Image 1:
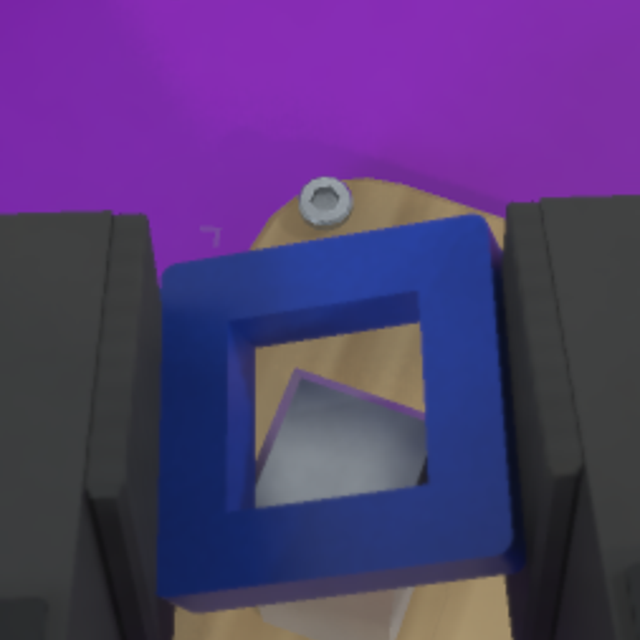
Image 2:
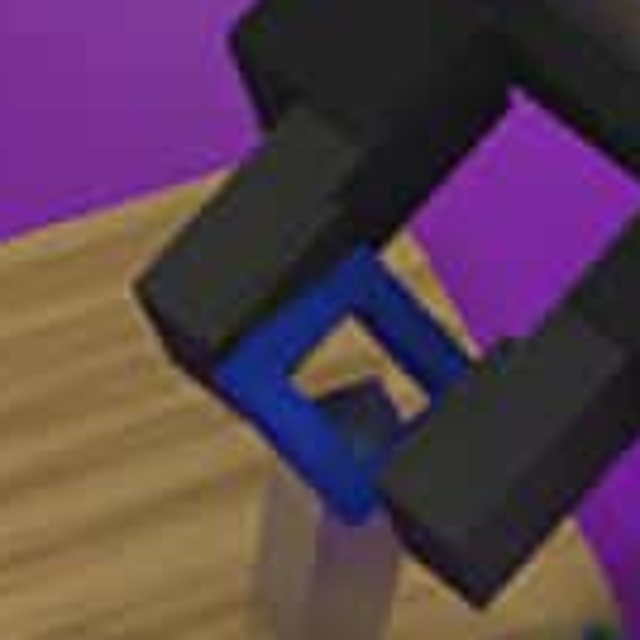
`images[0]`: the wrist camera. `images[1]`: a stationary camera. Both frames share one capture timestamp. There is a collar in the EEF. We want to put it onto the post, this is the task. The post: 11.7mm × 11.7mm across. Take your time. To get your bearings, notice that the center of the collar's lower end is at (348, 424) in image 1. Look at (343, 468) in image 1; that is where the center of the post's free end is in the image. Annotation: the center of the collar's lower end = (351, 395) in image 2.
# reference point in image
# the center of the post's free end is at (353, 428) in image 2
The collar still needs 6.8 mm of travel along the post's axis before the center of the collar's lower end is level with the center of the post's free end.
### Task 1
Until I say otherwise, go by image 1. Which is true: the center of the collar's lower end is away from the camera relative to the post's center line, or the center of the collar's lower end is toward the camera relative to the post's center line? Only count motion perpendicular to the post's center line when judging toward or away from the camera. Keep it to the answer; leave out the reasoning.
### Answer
away
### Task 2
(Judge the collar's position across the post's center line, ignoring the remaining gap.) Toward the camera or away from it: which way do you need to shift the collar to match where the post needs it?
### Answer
Toward
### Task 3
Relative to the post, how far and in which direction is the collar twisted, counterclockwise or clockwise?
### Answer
It's twisted 22.7° counterclockwise.
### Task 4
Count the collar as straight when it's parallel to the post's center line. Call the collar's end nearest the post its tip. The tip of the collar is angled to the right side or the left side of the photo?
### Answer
It is angled to the right side.
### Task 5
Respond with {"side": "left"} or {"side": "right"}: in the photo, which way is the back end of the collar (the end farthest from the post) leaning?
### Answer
{"side": "left"}
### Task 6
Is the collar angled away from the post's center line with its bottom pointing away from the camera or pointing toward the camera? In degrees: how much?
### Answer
toward, 3.0 deg
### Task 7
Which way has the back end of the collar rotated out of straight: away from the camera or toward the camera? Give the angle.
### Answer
Away from the camera, 3.0°
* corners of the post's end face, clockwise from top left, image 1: (300, 377), (437, 425), (387, 562), (245, 512)
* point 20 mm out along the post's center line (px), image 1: (338, 369)
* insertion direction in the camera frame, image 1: [-0.08, 0.40, 0.91]
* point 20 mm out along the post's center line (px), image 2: (374, 320)
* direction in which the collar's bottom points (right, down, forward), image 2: [-0.22, 0.23, 0.95]
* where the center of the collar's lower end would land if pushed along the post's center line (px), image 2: (344, 430)
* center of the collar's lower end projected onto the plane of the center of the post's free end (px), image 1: (349, 454)
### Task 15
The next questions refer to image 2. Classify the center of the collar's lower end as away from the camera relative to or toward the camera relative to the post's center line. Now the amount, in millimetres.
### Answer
toward, 0.5 mm
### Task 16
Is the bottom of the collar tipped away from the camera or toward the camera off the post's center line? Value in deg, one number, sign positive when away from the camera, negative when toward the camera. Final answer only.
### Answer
+11.9
